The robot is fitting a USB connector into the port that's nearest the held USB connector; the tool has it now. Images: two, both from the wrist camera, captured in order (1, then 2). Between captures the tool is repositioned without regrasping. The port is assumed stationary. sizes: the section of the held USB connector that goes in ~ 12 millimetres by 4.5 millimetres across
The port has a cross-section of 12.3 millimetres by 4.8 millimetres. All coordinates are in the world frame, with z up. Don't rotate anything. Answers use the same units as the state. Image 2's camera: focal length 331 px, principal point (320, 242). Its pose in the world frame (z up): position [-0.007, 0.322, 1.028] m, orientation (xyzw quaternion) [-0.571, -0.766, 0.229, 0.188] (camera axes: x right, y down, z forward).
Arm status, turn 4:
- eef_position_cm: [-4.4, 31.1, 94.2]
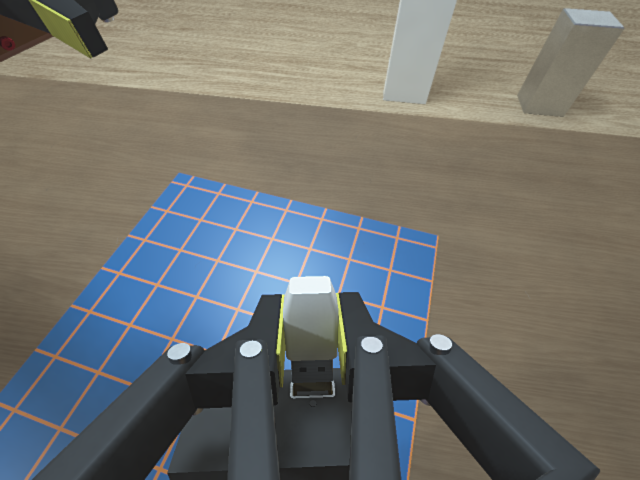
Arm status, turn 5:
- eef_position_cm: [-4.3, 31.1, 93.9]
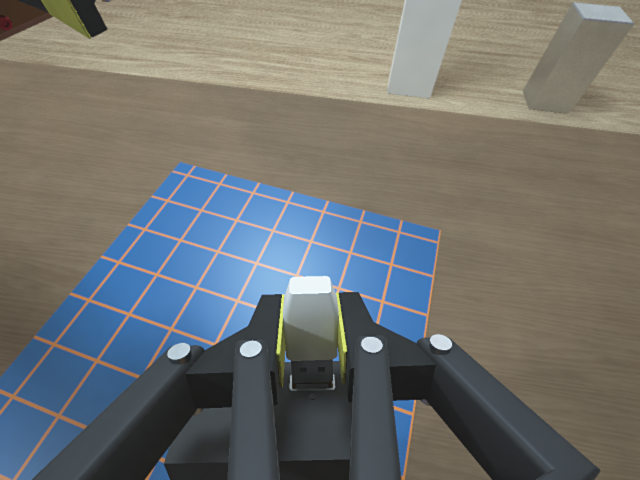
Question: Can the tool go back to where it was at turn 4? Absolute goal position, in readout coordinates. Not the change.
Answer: [-4.4, 31.1, 94.2]
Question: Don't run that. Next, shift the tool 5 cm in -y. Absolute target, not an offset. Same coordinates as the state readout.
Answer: [-4.3, 26.1, 93.9]
